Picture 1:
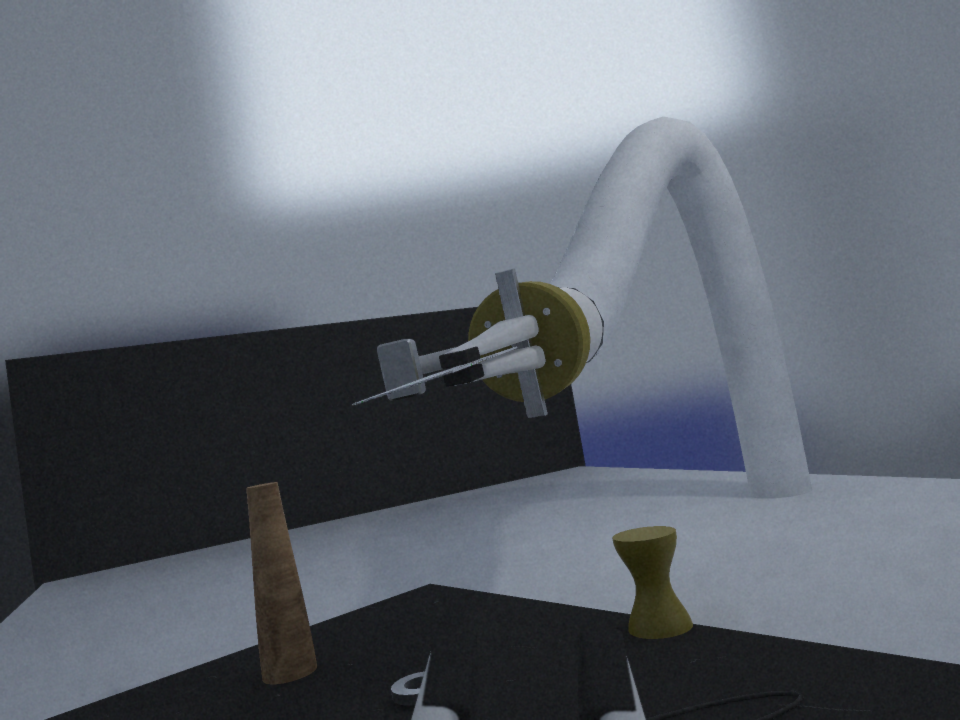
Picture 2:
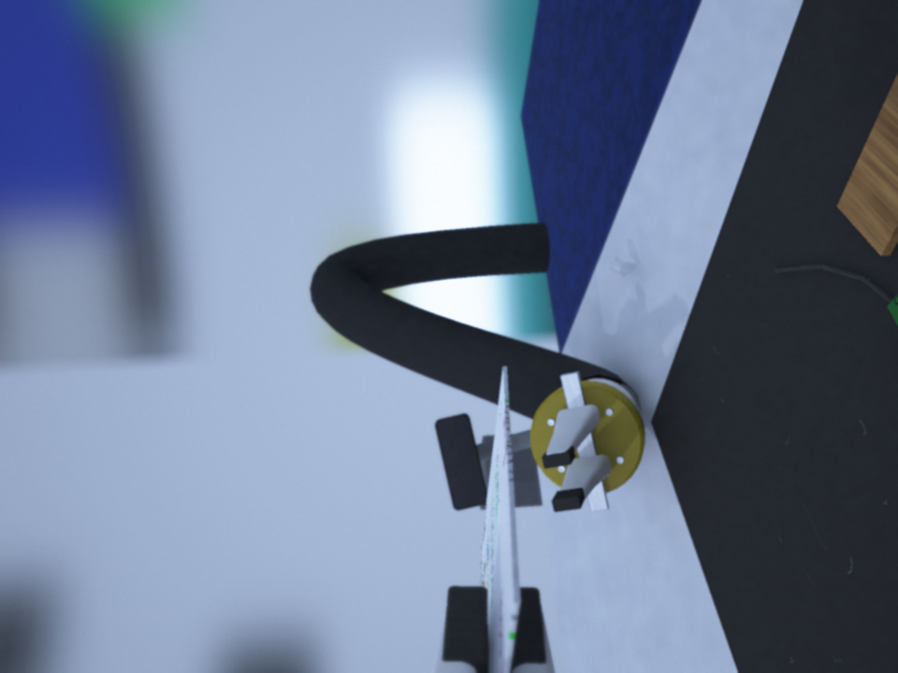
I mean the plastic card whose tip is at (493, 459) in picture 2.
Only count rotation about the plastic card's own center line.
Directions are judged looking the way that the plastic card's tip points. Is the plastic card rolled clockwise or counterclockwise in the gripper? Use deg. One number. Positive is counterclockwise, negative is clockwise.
-6
